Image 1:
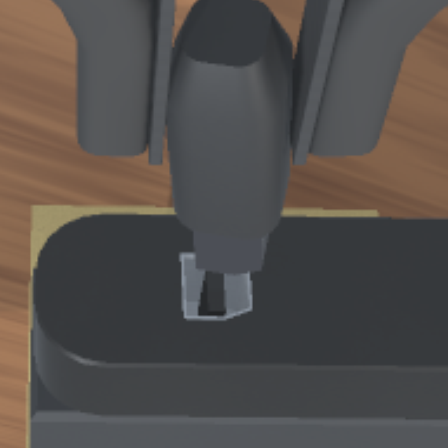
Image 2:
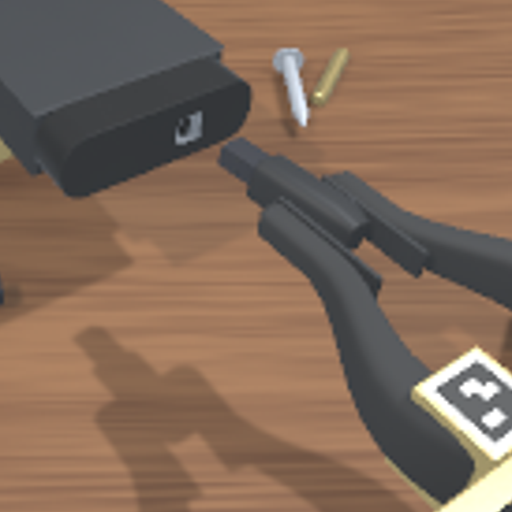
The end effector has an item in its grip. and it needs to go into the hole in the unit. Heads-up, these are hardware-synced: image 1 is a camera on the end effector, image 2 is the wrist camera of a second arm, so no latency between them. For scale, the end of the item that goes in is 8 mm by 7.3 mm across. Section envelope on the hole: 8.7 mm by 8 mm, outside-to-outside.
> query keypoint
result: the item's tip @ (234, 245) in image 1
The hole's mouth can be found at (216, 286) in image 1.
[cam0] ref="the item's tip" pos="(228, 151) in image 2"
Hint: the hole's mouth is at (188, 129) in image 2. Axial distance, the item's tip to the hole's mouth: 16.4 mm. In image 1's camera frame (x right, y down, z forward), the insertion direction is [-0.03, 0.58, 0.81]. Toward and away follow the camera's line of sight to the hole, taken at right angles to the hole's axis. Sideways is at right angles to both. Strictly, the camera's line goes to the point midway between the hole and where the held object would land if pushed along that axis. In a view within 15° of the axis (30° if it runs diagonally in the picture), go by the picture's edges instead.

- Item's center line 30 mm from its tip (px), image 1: (228, 91)
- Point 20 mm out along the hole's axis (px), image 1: (234, 199)
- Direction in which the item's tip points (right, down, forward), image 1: [0.11, 0.56, 0.82]
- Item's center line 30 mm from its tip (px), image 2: (322, 214)
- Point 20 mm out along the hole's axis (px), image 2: (235, 170)
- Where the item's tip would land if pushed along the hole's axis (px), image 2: (189, 118)
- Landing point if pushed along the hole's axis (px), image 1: (218, 313)

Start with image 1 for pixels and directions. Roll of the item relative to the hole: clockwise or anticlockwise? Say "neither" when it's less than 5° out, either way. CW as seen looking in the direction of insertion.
Clockwise

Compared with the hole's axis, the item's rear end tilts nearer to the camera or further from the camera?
Nearer

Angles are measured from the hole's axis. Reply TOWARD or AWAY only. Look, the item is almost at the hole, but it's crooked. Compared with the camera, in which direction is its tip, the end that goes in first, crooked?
AWAY

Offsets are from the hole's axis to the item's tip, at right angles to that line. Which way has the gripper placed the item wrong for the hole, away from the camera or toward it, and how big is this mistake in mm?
Toward the camera, 3.8 mm.

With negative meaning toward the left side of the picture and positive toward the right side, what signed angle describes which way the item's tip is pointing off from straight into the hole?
+7°

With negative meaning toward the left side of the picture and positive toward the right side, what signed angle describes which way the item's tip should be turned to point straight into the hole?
-7°

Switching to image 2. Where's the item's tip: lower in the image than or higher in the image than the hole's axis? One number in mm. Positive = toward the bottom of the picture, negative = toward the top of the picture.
-2.5

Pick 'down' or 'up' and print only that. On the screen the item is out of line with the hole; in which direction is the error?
up
